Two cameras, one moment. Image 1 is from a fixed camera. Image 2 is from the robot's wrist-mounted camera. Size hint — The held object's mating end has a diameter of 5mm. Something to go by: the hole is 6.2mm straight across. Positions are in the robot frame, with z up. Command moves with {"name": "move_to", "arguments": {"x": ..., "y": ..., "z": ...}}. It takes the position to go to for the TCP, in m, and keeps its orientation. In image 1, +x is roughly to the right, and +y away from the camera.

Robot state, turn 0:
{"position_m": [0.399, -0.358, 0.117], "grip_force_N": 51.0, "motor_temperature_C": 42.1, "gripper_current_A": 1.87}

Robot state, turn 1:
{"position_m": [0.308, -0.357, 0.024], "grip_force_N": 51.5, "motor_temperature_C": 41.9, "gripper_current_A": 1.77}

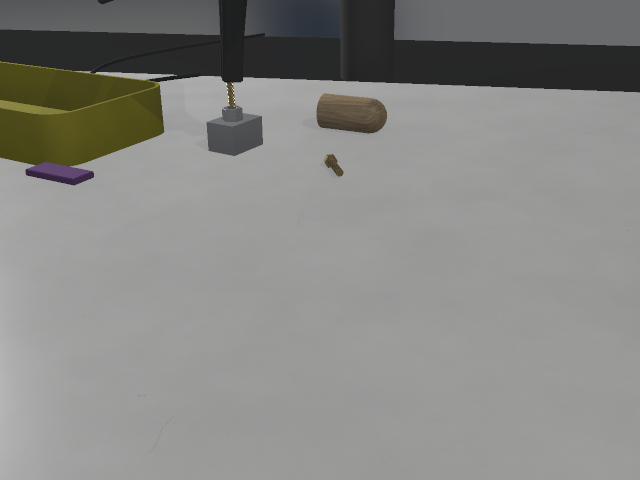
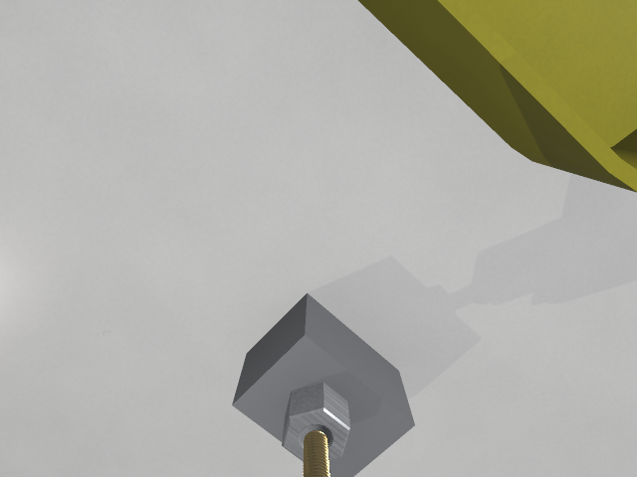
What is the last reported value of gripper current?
1.77 A
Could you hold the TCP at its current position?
{"name": "move_to", "arguments": {"x": 0.308, "y": -0.357, "z": 0.024}}
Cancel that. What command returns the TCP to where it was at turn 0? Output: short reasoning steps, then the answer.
Now at [0.308, -0.357, 0.024]
Move by [0.091, -0.001, 0.093]
x: 0.308 + 0.091 = 0.399
y: -0.357 - 0.001 = -0.358
z: 0.024 + 0.093 = 0.117
Answer: {"name": "move_to", "arguments": {"x": 0.399, "y": -0.358, "z": 0.117}}
